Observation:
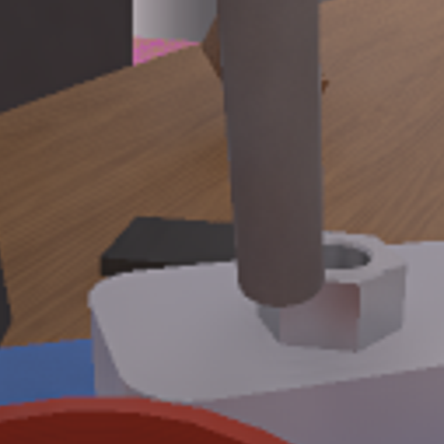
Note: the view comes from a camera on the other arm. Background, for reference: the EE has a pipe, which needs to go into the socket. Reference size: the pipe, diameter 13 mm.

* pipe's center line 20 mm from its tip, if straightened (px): (284, 150)
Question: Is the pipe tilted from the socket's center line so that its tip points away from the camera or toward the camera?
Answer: away
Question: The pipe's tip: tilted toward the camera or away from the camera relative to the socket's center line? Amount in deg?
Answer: away, 16 degrees
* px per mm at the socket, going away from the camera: 2.1
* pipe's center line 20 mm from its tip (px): (275, 166)
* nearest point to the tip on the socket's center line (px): (332, 230)
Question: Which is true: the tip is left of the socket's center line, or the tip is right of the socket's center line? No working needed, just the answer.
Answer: left
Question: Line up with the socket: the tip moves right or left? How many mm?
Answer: right, 7.9 mm
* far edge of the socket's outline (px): (331, 240)
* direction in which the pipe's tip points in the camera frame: [0.00, 0.80, 0.60]
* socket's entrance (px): (331, 253)
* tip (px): (281, 279)
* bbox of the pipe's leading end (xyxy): [238, 253, 324, 307]
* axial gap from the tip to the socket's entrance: 4.3 mm
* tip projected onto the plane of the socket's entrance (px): (280, 305)
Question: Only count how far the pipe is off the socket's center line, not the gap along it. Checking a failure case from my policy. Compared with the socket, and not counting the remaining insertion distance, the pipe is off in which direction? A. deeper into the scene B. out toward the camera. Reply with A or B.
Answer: B
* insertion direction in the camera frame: [-0.05, 0.93, 0.35]
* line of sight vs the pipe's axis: 52 degrees
